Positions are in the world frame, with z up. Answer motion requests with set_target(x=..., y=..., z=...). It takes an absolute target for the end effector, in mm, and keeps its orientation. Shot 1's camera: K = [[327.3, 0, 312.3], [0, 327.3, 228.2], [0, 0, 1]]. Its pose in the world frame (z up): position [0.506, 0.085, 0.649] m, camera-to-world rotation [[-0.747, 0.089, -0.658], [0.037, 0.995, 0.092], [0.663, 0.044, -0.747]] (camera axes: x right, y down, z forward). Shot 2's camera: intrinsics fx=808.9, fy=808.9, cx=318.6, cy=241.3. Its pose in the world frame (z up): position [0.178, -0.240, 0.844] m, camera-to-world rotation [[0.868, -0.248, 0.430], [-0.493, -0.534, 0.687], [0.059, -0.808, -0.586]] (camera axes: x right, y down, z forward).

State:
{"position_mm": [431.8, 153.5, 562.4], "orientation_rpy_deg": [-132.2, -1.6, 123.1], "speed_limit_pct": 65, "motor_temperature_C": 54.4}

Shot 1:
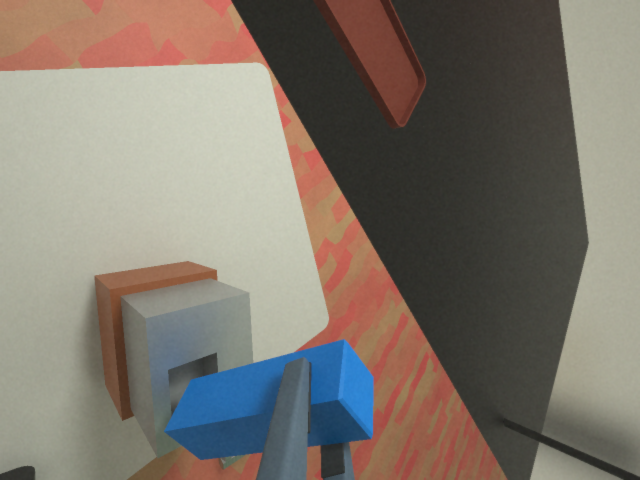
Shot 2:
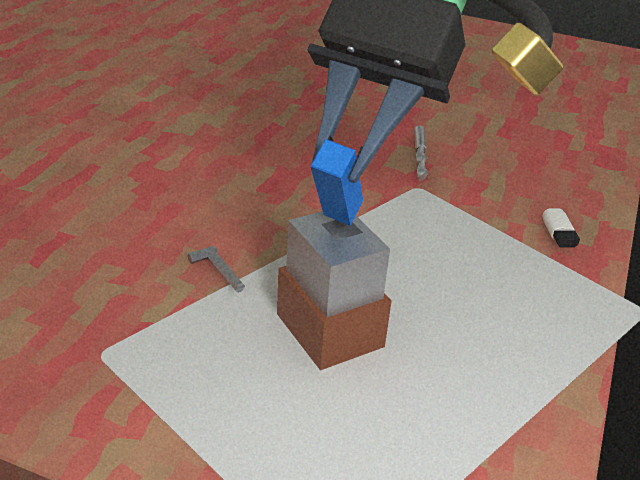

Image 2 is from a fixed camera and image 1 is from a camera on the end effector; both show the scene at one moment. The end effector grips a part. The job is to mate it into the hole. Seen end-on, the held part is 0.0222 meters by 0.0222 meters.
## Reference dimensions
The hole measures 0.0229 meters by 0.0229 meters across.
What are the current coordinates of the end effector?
[431.8, 153.5, 562.4]
